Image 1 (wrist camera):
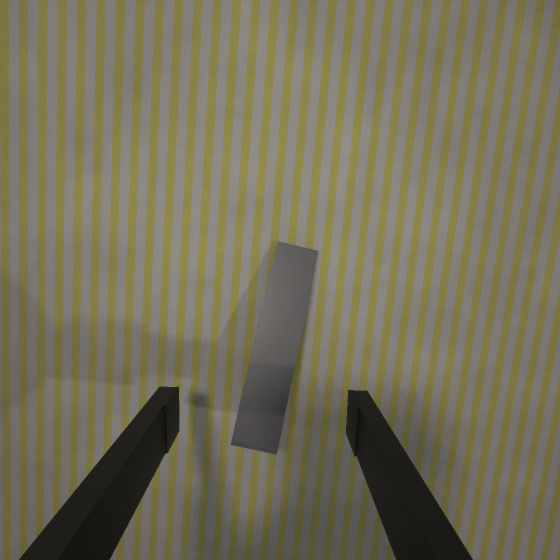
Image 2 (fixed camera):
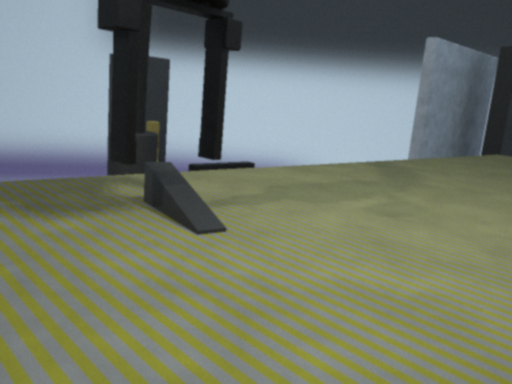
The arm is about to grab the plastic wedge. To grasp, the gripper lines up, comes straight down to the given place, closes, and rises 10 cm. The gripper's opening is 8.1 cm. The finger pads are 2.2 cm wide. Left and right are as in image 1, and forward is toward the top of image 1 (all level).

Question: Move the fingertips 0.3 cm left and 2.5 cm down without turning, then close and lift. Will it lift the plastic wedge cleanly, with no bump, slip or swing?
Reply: Yes
